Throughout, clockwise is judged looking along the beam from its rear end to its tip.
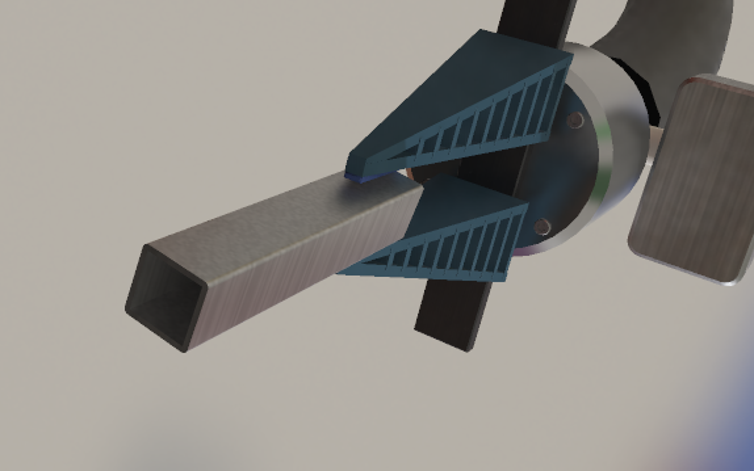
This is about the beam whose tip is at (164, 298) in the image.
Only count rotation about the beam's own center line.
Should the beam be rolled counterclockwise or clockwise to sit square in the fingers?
clockwise
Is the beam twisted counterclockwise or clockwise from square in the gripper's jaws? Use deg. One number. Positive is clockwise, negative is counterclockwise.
-9
